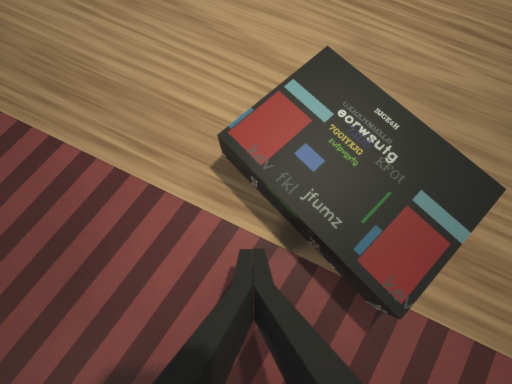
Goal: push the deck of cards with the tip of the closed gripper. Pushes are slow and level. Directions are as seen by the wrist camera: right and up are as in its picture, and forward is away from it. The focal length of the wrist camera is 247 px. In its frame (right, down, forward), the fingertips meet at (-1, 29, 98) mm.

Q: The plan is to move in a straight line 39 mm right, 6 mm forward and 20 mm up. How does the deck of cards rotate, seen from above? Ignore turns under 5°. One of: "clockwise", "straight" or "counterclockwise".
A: counterclockwise
